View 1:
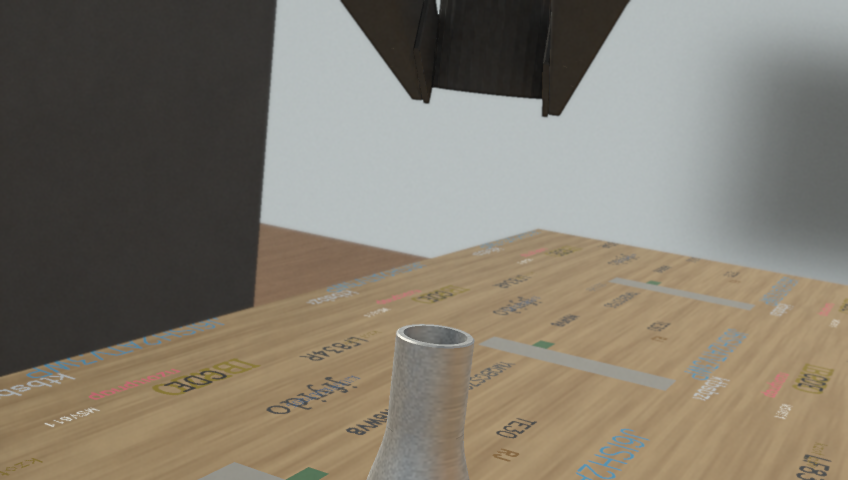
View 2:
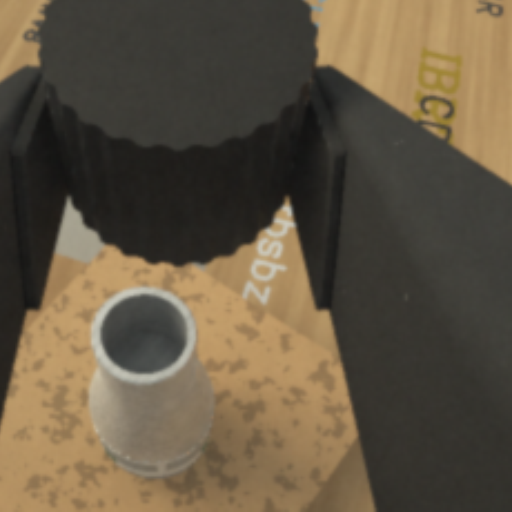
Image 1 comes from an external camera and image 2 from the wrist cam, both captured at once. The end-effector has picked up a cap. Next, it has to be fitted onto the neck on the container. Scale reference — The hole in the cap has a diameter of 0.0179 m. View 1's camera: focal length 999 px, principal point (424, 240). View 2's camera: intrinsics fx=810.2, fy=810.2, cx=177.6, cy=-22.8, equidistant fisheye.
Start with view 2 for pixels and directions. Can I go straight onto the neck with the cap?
Not yet. Shift the cap 0.53 cm left and 0.07 cm away from the camera. Then push it straight on.
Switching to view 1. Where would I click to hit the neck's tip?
(435, 334)
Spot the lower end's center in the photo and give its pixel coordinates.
(488, 93)
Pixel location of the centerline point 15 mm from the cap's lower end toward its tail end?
(496, 18)
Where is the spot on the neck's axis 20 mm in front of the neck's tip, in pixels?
(445, 243)
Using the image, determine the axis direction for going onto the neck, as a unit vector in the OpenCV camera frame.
[-0.10, 0.98, 0.18]
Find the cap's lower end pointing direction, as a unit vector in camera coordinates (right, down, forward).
[-0.10, 0.98, 0.18]
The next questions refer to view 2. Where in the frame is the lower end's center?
(178, 164)
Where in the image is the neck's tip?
(144, 333)
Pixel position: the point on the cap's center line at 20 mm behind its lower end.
(178, 37)
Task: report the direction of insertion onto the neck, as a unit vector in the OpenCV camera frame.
[0.00, 0.71, 0.71]
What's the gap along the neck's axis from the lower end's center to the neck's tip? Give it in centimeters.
5.23 cm
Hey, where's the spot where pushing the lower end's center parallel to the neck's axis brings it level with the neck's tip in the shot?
(178, 335)
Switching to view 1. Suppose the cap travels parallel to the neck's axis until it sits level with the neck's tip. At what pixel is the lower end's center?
(459, 338)
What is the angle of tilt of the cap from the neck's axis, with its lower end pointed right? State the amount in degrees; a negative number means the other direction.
0
